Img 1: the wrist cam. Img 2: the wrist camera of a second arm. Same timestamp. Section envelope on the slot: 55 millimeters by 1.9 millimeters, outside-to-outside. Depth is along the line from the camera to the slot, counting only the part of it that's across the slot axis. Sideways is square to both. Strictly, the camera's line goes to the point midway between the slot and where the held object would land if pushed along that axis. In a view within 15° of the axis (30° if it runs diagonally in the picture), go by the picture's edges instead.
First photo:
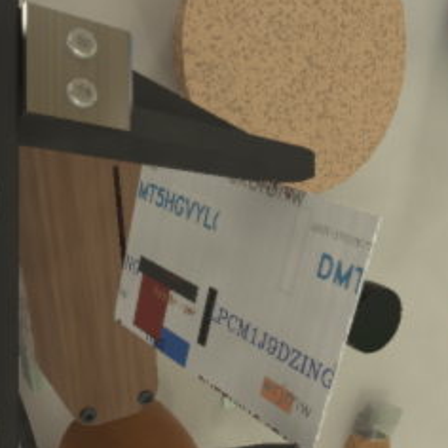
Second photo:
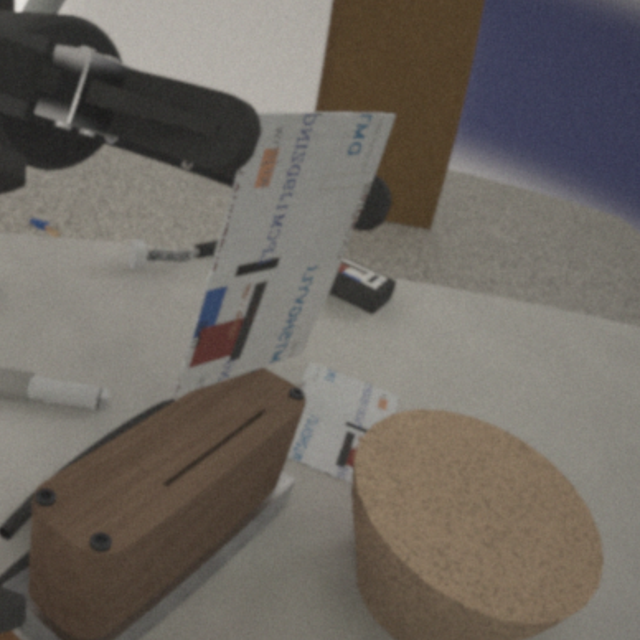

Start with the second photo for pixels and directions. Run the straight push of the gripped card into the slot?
Not yet. Tilt the gripped card's back end 5° to the left and 6° away from the viewer, pivoting on its tip. Roll it 15° anticlockwise, as seen from its back end. Shift the gripped card 1.1 mm to the left and 12.1 mm toward the viewer. Then push it straight in.
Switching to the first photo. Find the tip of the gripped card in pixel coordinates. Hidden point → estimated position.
(130, 232)
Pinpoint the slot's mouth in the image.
(123, 250)
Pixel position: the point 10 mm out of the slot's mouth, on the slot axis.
(135, 258)
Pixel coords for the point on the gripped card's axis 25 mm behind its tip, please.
(178, 257)
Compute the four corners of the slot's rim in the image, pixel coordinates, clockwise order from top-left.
(112, 168), (118, 167), (132, 324), (127, 325)
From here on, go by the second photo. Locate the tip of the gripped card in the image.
(242, 373)
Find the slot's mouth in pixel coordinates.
(219, 444)
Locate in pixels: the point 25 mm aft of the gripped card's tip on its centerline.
(266, 309)
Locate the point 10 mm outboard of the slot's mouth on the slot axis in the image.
(226, 419)
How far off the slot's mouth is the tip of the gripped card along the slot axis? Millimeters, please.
19.7 mm
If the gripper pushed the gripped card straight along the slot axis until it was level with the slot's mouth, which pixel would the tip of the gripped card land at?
(229, 422)
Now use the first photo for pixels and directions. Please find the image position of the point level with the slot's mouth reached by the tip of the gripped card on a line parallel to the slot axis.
(106, 218)
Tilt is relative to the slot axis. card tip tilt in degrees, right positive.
-7
